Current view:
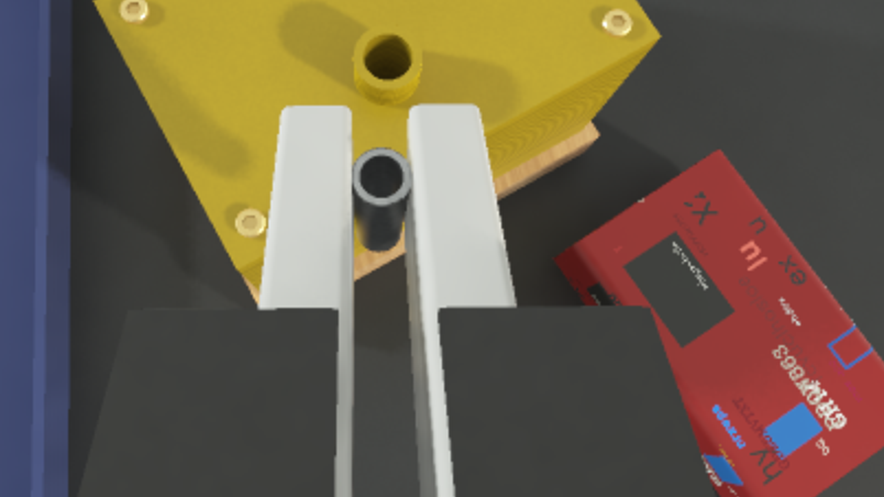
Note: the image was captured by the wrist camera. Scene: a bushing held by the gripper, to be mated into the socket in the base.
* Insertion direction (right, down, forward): [0.01, 0.21, 0.98]
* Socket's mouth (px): (387,56)
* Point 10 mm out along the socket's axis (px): (389,30)
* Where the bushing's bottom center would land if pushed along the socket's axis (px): (378,237)
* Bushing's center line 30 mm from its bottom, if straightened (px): (383,178)
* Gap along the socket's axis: 0.65 cm
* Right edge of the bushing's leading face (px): (402,231)
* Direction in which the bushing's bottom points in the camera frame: [0.02, 0.21, 0.98]

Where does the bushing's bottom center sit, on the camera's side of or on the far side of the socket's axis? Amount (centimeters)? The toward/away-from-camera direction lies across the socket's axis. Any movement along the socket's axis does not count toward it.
Camera's side, 2.93 cm

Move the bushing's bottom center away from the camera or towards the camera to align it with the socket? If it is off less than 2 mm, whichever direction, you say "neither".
Away
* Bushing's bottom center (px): (378,229)
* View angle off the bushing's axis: 10.8°
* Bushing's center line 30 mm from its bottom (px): (381,178)
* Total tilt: 0.4°
